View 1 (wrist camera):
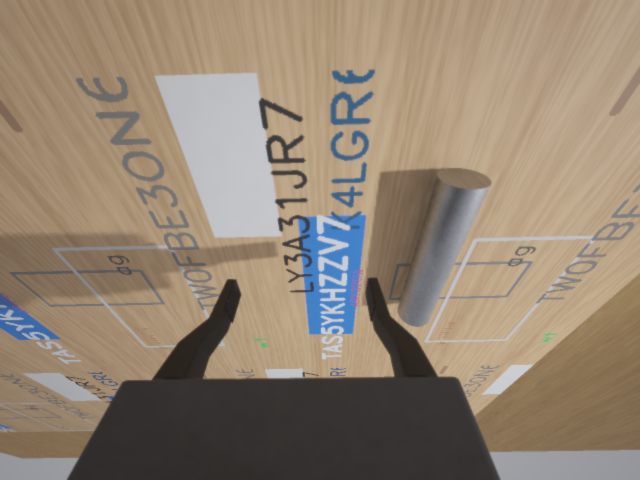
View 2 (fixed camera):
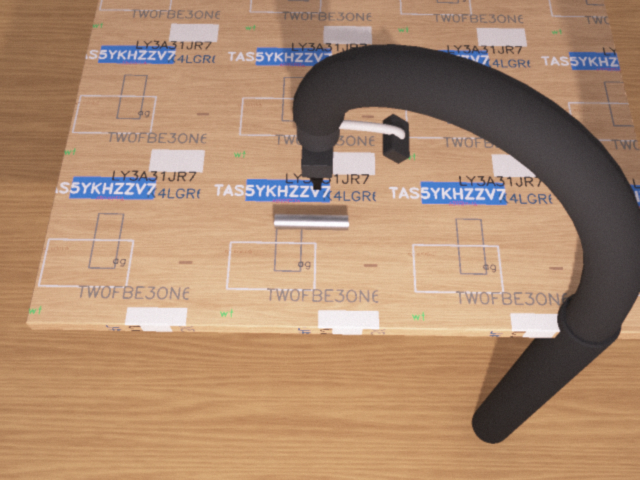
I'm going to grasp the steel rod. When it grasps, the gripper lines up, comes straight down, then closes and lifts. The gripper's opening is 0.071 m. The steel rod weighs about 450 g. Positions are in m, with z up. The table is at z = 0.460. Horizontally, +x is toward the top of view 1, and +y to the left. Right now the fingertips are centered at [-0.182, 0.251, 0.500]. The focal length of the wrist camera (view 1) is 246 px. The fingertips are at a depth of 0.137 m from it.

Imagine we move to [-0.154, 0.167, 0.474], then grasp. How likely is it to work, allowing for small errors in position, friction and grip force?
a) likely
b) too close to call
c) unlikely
b

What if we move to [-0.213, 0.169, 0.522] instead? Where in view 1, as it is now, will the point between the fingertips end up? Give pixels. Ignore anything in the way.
[447, 351]

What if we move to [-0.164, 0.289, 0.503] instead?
[224, 268]

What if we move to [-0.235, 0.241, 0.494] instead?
[320, 329]

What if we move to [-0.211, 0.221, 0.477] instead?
[348, 288]
